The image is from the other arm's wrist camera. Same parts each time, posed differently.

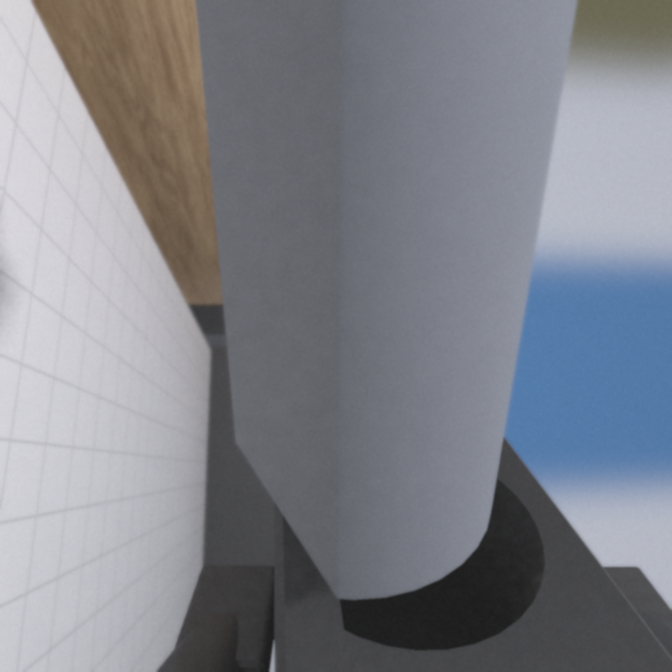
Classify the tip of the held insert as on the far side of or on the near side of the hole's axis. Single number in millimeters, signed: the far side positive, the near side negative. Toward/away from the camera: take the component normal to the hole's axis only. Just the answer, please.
-1.2
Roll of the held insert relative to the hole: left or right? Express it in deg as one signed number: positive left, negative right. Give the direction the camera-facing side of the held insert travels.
-23

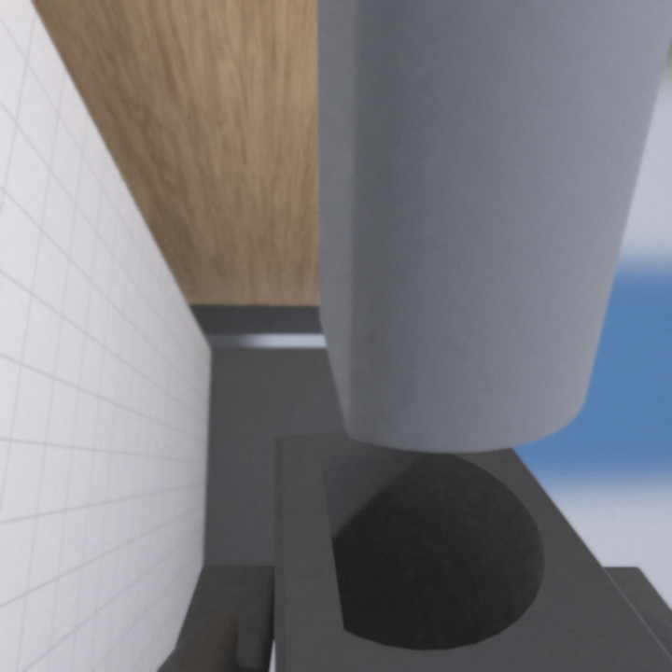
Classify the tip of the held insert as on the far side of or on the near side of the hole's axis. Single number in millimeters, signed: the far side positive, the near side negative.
0.0
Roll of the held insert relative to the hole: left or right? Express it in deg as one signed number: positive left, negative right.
0

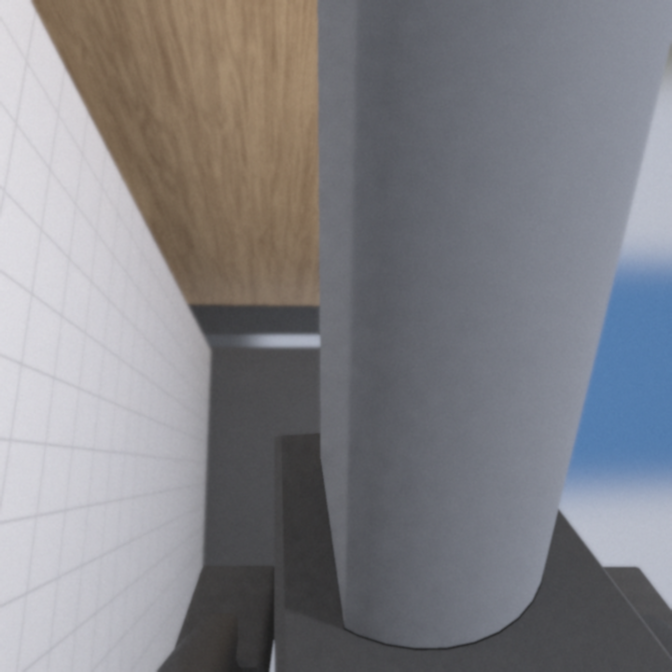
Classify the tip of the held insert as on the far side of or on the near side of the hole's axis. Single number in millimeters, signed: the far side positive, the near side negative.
0.0
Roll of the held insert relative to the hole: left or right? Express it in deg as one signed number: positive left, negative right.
0
